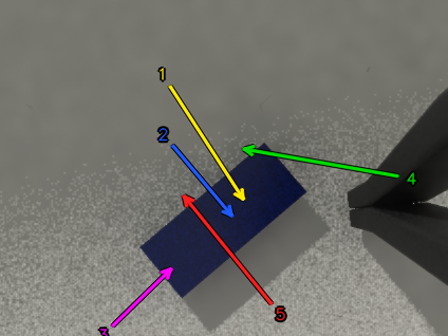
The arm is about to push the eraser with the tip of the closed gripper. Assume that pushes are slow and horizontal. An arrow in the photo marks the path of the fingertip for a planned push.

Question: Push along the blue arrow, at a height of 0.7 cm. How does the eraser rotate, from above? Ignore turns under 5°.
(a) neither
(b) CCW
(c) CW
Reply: c
